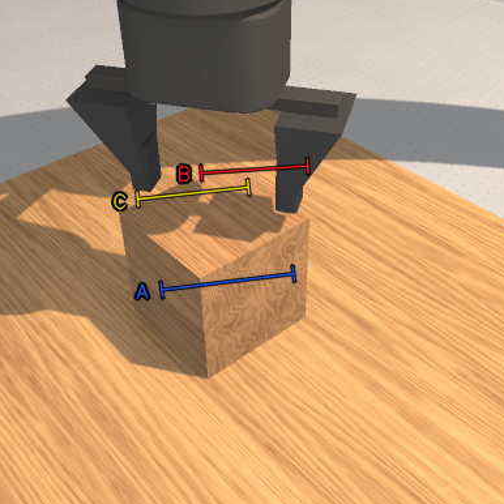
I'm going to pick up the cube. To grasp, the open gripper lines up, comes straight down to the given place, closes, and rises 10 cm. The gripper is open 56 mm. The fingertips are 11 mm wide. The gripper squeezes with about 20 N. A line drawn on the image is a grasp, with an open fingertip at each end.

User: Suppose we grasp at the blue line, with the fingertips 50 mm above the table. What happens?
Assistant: It slips out as the fingers close.
